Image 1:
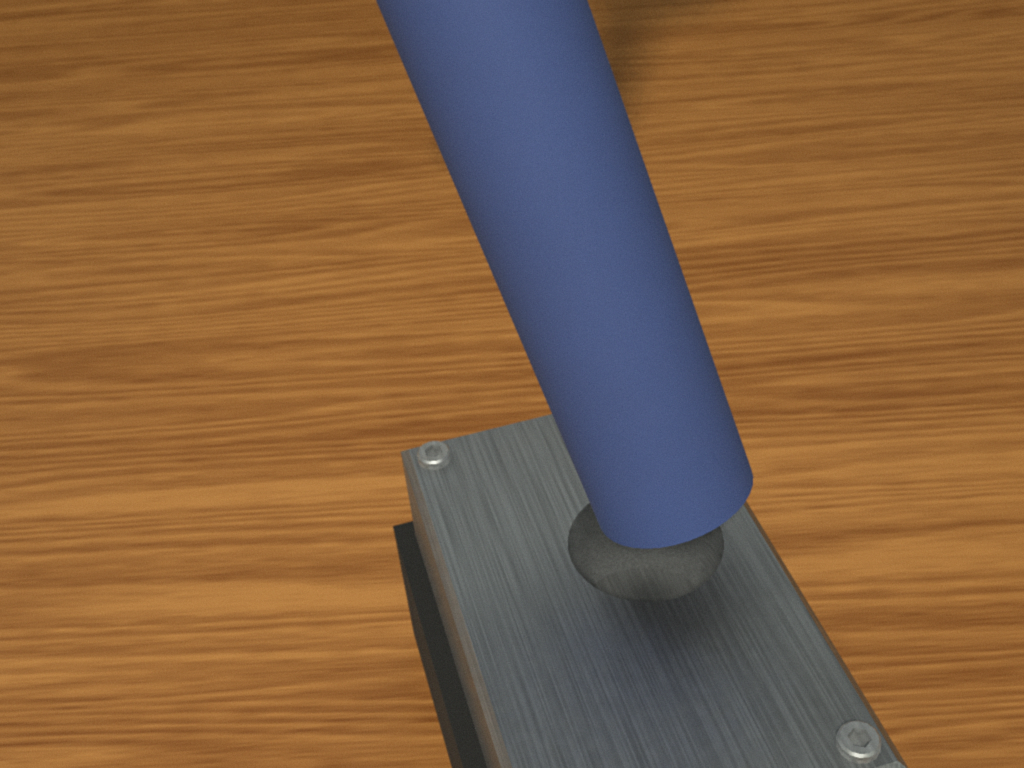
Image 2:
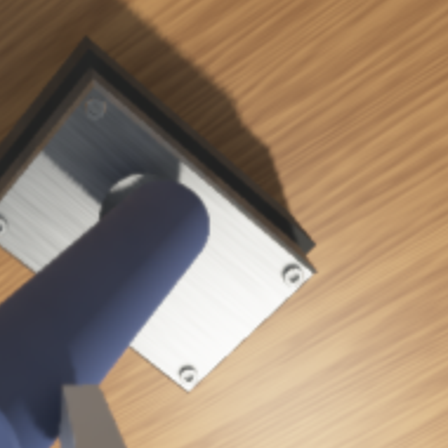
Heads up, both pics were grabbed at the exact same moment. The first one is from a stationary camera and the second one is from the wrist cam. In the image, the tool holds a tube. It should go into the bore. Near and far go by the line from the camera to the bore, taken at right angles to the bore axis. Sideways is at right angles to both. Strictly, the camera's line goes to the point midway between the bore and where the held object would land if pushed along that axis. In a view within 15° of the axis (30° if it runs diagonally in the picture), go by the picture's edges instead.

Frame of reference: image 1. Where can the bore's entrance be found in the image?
(645, 541)

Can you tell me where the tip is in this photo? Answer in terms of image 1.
(674, 496)

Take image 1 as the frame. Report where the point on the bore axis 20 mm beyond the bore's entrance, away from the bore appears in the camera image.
(645, 456)

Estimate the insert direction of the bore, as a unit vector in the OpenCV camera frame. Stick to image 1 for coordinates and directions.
[0.07, 0.76, 0.65]

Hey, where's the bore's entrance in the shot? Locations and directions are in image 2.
(143, 217)

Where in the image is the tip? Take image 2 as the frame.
(164, 225)

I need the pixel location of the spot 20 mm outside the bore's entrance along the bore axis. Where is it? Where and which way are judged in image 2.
(149, 238)

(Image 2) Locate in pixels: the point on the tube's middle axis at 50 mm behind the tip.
(108, 283)

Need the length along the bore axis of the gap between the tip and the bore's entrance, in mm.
12.2 mm

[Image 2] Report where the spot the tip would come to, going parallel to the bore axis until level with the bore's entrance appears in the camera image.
(159, 213)

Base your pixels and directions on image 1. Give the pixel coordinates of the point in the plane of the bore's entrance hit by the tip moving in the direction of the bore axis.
(673, 546)

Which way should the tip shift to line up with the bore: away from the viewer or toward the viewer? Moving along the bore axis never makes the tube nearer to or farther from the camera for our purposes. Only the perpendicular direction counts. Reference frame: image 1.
Away

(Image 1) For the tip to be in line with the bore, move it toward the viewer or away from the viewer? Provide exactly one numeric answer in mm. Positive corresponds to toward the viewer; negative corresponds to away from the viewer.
-1.1

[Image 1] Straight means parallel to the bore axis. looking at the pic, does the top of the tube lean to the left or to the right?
left

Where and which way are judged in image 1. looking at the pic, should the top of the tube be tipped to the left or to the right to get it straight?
right
